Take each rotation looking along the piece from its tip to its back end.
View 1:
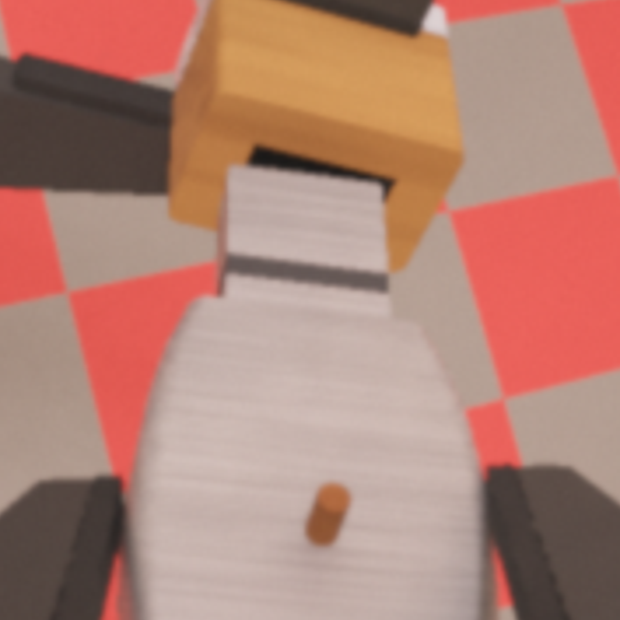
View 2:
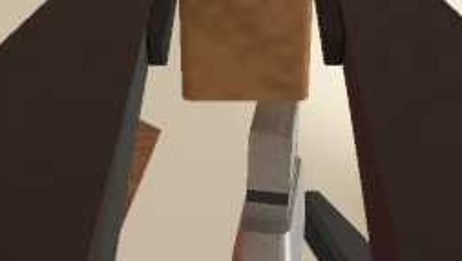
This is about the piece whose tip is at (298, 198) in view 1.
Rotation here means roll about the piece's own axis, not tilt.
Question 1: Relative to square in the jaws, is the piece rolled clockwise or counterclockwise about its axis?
Counterclockwise
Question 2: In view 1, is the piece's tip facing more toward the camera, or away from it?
Away
